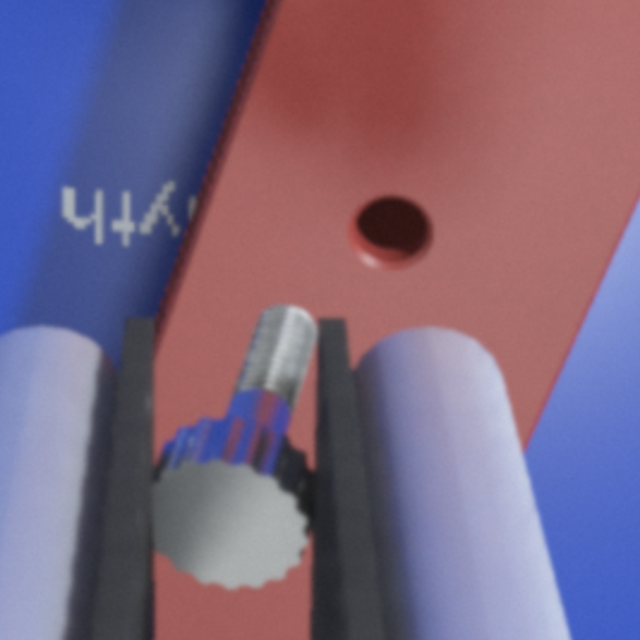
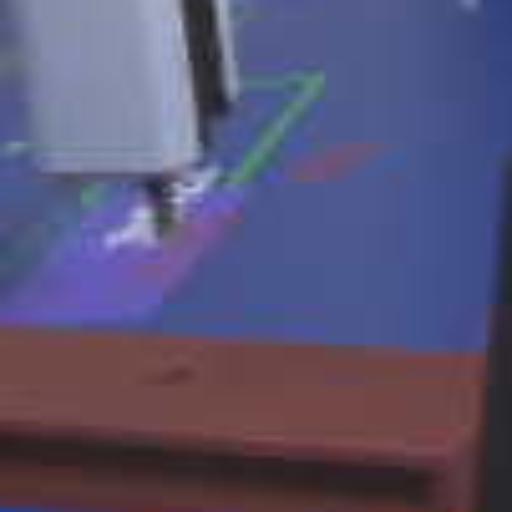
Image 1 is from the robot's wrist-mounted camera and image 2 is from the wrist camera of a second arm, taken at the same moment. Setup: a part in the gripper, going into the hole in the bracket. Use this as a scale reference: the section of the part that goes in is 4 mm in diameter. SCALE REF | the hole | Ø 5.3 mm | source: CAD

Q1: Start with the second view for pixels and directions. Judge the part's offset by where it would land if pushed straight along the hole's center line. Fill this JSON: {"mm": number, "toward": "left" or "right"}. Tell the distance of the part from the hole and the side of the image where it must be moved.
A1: {"mm": 3.4, "toward": "left"}
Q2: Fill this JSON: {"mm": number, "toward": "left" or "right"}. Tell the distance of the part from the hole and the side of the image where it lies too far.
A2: {"mm": 3.4, "toward": "right"}
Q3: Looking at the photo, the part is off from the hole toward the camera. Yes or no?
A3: No
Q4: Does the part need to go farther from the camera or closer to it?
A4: Closer to the camera, by 5.5 mm.
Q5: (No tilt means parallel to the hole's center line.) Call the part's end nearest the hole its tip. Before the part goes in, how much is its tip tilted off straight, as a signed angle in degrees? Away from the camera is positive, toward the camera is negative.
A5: -8.6°
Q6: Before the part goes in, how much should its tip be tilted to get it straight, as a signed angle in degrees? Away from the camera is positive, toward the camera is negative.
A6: +8.6°
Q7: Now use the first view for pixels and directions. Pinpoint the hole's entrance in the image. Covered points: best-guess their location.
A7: (391, 232)
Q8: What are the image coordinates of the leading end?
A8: (287, 328)
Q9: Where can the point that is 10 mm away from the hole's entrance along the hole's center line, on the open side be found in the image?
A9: (387, 304)
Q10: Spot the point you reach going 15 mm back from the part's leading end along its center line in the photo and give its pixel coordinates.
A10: (237, 482)
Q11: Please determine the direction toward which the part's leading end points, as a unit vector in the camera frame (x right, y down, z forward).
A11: [0.16, -0.51, 0.84]
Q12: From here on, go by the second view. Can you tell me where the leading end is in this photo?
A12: (169, 240)
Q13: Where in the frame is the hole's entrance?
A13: (168, 375)
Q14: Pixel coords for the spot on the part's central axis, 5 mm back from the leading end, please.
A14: (160, 203)
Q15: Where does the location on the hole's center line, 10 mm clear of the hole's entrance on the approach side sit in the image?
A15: (154, 302)
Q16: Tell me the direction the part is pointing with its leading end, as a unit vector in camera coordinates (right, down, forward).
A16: [0.24, 0.97, 0.02]
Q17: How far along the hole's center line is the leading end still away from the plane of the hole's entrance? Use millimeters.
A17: 16.0 mm
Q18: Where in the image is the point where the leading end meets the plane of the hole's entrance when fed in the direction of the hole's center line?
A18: (191, 355)
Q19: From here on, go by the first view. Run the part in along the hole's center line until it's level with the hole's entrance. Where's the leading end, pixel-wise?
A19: (302, 211)
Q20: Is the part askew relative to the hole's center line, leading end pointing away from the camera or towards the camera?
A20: Towards
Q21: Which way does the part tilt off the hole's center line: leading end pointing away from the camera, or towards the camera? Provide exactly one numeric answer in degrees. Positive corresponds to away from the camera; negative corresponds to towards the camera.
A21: -6.3
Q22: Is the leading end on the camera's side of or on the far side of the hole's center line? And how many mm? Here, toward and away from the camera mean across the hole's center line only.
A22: Camera's side, 1.1 mm
